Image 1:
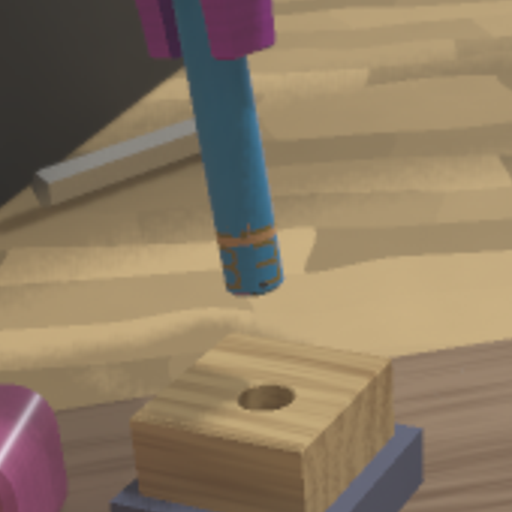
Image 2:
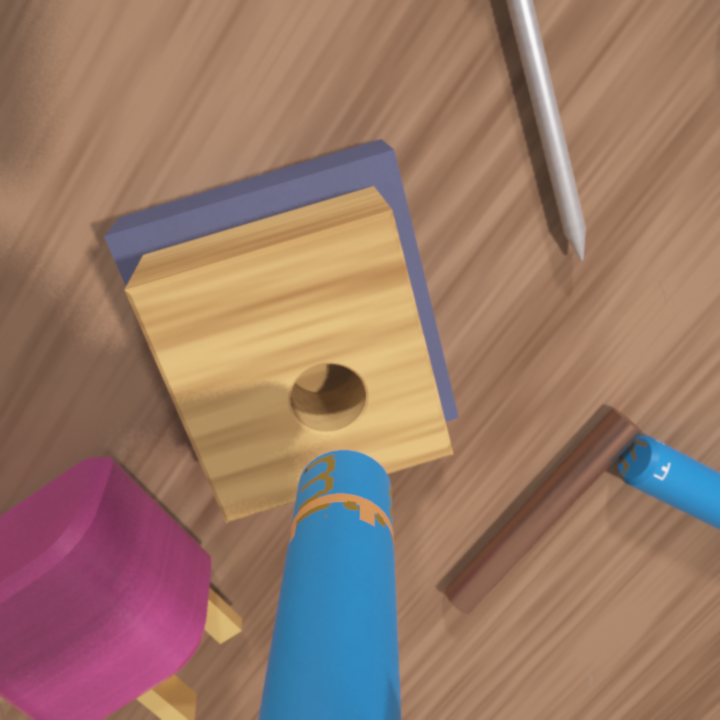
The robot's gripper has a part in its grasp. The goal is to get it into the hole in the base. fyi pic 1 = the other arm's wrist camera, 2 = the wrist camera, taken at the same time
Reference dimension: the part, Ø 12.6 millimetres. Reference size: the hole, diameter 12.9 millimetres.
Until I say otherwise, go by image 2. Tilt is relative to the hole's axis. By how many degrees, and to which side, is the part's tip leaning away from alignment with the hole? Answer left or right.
8 degrees, right
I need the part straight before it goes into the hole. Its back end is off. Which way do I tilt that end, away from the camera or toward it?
Away from the camera.
